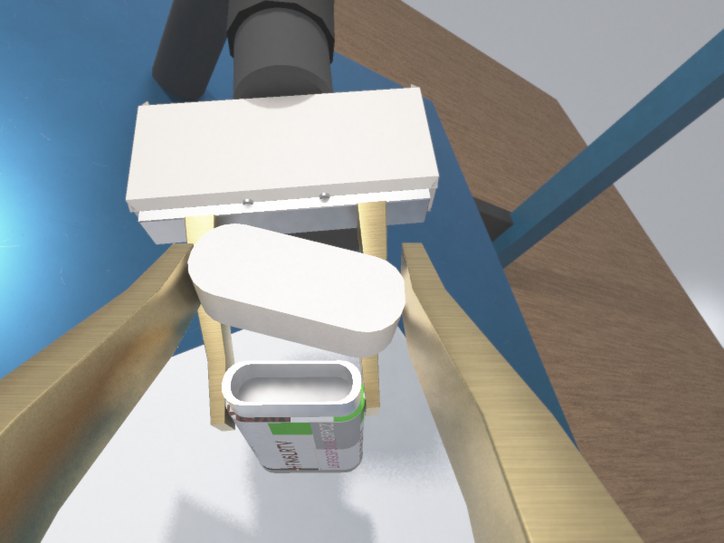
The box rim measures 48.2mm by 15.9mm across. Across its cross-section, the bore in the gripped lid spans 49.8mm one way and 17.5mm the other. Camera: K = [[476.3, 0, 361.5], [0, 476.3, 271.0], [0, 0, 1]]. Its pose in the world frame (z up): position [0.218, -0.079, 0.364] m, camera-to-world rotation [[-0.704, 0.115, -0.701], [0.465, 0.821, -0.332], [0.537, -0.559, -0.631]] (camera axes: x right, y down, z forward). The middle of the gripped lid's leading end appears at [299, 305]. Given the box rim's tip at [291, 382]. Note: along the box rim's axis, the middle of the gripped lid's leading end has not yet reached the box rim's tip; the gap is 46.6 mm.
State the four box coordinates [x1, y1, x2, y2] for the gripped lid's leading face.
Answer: [200, 258, 396, 358]

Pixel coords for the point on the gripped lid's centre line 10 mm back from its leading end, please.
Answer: [298, 287]

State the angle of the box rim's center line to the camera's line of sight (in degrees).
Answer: 23.7

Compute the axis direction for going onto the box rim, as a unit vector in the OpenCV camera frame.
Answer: [-0.01, 0.58, 0.81]

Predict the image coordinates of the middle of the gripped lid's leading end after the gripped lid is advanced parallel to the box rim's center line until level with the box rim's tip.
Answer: [311, 375]

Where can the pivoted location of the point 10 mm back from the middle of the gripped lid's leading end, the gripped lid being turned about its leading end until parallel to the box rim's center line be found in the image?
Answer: [295, 285]

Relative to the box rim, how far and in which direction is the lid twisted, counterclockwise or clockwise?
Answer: It's twisted 13.6° clockwise.

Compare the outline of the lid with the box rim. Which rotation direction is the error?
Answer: Clockwise

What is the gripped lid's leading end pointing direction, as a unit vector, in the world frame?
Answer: [-0.46, 0.12, -0.88]

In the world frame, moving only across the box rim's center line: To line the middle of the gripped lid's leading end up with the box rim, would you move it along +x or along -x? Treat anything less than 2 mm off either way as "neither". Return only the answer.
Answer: +x

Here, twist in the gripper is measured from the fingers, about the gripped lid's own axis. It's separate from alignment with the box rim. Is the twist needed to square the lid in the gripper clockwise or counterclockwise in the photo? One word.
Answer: counterclockwise

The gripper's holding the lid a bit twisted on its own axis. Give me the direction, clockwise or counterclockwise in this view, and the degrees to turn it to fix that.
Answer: Counterclockwise, 13.7°

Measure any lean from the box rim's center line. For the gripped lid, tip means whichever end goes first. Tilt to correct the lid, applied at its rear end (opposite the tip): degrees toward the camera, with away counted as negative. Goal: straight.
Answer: -4.3°

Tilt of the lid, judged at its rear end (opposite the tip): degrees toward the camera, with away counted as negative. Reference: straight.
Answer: 4.3°

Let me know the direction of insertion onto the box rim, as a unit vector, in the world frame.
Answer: [-0.49, 0.20, -0.85]

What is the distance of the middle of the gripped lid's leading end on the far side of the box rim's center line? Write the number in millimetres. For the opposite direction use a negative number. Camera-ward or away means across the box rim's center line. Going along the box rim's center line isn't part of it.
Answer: +0.6

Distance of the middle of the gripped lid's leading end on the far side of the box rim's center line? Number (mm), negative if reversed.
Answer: +0.6
